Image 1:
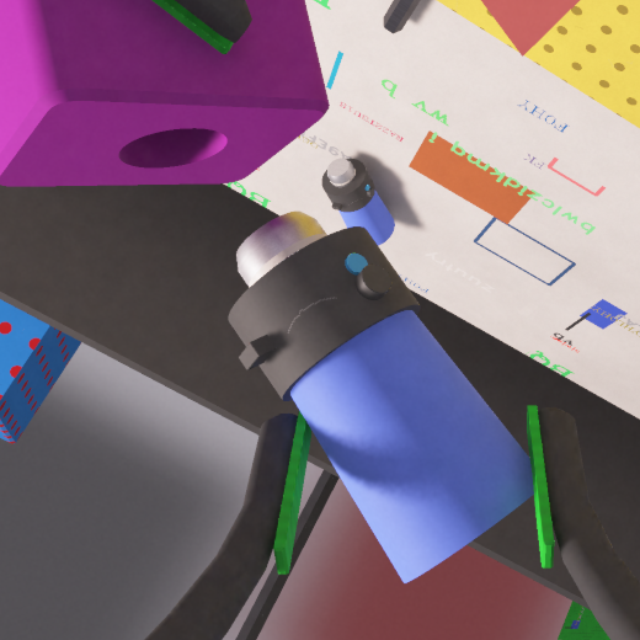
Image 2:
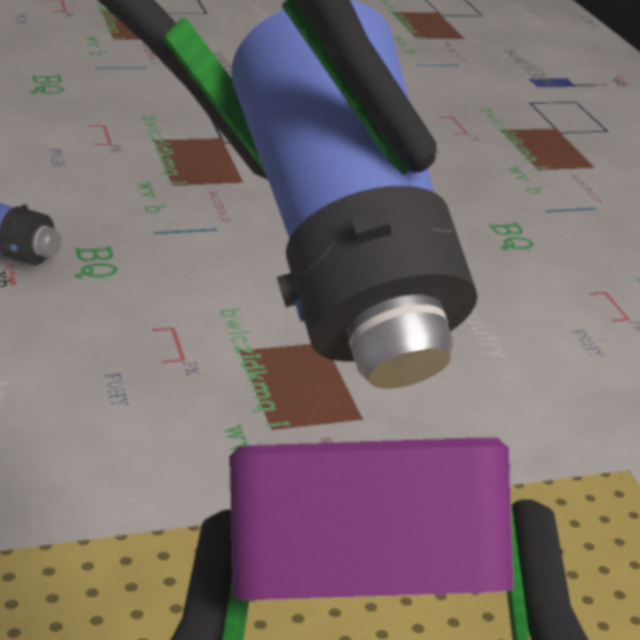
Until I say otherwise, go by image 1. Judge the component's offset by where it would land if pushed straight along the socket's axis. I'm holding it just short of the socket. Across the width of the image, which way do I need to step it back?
To the left.

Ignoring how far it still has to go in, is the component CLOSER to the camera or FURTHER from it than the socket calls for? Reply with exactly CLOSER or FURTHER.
FURTHER

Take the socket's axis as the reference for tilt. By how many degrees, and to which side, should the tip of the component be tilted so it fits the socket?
21° to the right

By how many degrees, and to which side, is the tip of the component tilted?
21° to the left

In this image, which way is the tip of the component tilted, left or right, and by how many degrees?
Left, 21 degrees

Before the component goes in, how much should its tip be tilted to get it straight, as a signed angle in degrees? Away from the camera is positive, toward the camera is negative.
-5°

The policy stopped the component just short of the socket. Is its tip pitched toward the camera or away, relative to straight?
Its tip is pitched away from the camera.
